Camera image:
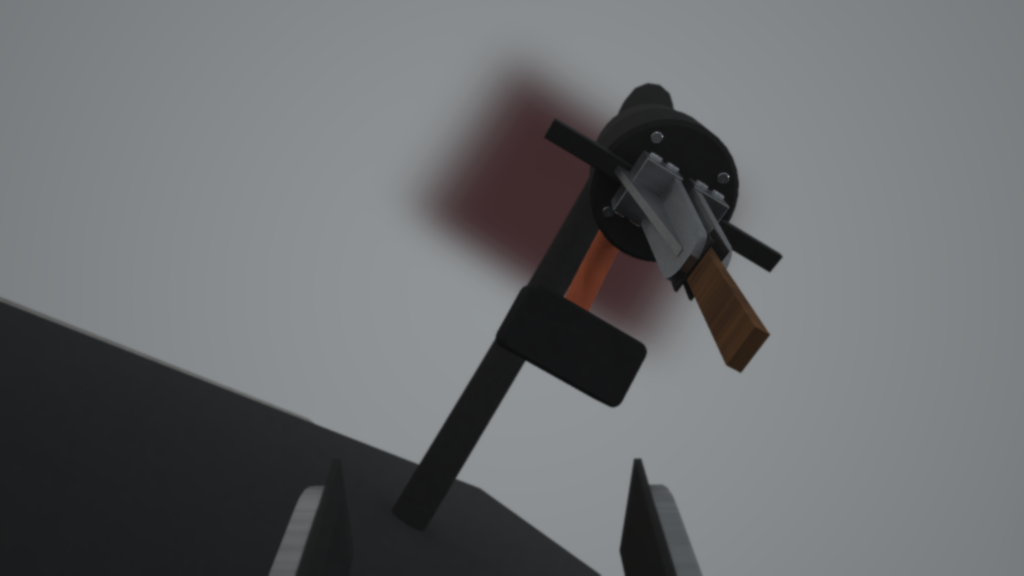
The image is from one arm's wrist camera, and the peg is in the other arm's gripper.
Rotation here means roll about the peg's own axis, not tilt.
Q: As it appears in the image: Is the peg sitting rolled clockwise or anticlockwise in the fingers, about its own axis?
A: Anticlockwise
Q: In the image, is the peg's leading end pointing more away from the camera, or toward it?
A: Toward
